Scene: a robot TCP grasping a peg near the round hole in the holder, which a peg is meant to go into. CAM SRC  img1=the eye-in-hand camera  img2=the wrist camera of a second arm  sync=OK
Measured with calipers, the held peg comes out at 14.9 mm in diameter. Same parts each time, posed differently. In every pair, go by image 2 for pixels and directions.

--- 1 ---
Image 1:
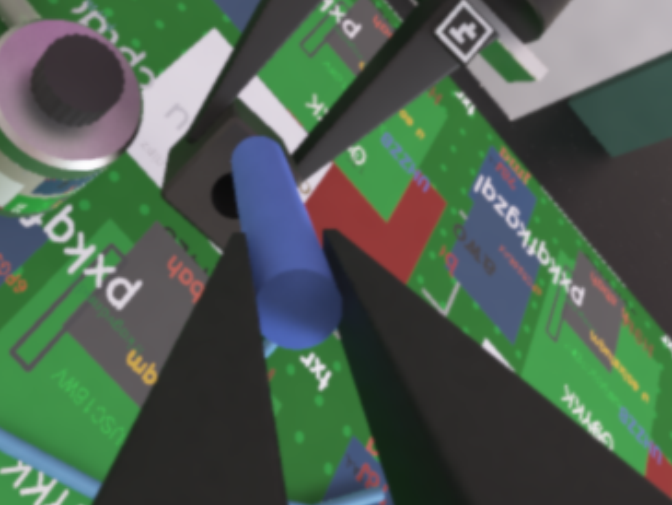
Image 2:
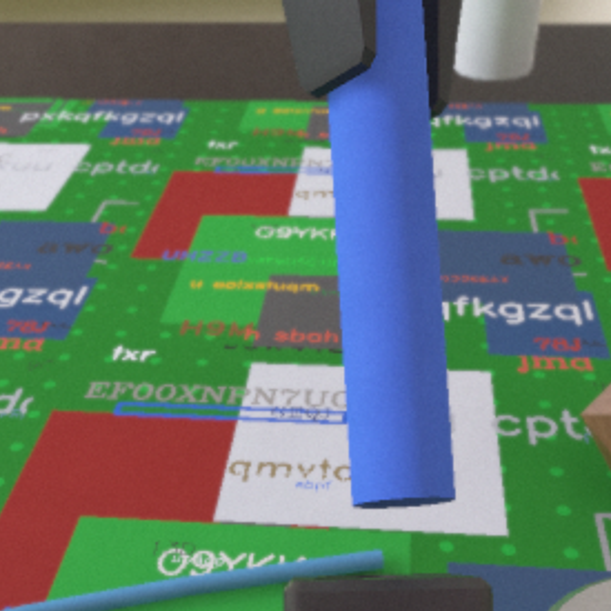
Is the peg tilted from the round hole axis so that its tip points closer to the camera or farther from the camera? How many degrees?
closer, 2 deg

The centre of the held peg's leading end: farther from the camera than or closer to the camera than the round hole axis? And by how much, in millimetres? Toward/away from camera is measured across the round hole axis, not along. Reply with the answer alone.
closer, 13.1 mm

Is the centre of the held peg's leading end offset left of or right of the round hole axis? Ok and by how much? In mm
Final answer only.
right, 6.7 mm

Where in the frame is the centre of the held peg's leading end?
(403, 503)

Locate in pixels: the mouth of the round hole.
(361, 577)

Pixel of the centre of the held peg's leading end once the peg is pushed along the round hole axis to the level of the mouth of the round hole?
(405, 578)

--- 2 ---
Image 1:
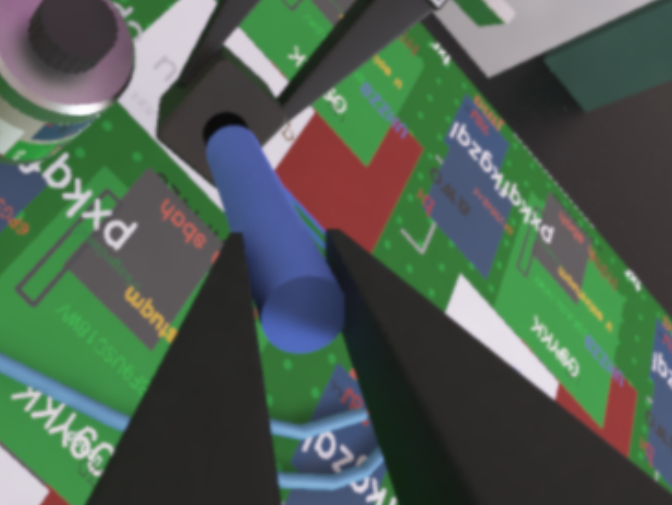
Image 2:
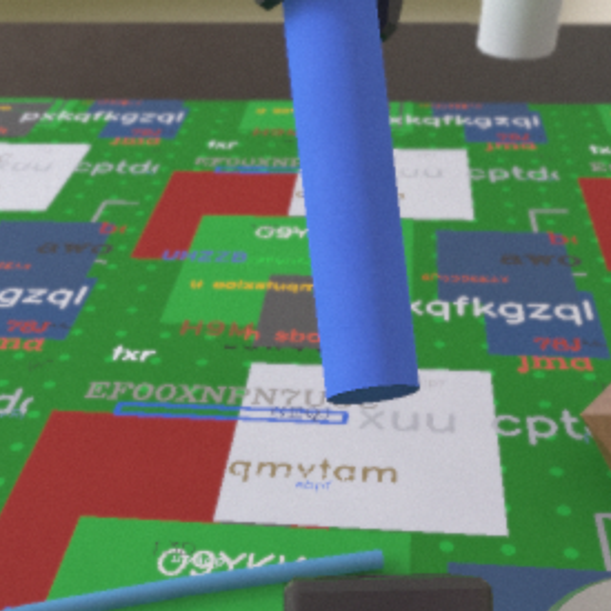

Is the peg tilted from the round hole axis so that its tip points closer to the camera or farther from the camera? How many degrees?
farther, 1 deg

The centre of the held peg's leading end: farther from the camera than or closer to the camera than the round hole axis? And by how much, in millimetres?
closer, 2.2 mm

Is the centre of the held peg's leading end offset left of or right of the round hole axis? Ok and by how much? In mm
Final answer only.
right, 2.6 mm

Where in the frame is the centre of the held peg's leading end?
(372, 395)

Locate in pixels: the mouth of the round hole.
(361, 577)

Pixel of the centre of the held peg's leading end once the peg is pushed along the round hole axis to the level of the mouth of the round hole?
(377, 577)

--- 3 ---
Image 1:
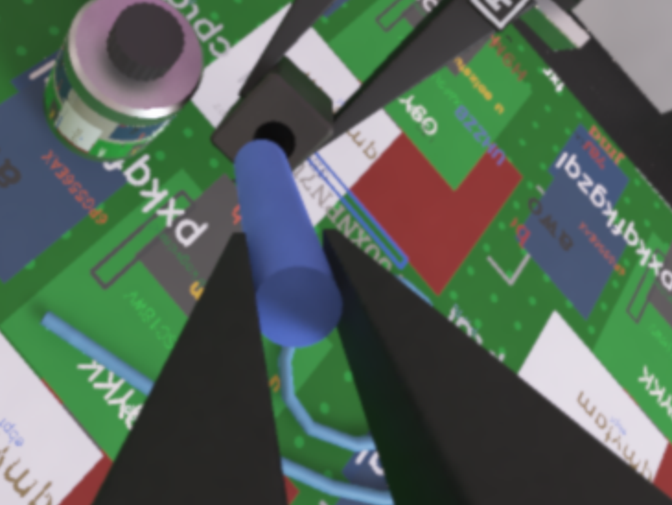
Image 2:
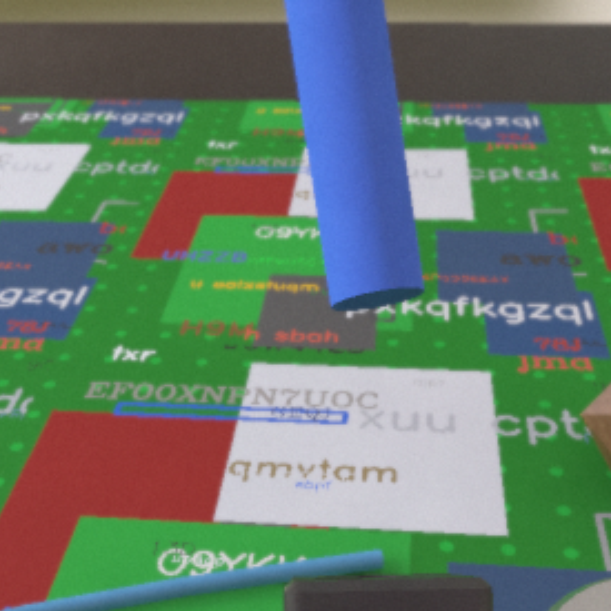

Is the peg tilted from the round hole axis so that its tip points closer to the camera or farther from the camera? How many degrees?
farther, 7 deg

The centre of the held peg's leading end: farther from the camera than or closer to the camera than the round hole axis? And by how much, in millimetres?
closer, 3.0 mm

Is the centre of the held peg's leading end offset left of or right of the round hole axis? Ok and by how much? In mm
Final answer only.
right, 3.7 mm

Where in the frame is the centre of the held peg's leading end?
(377, 299)

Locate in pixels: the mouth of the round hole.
(361, 577)

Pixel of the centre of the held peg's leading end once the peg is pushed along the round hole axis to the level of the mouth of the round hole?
(384, 577)
